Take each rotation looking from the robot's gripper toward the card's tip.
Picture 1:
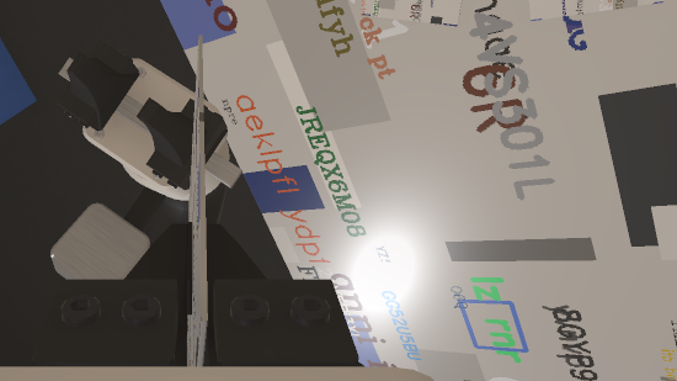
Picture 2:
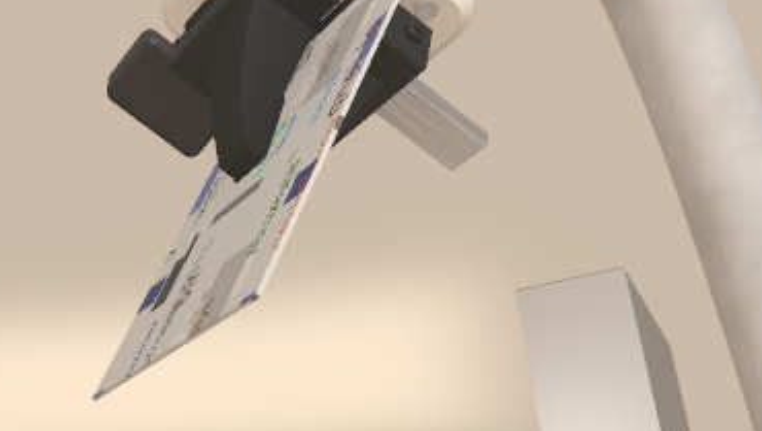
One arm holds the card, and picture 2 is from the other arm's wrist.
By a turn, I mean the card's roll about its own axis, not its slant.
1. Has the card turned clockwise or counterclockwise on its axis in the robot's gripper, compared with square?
clockwise
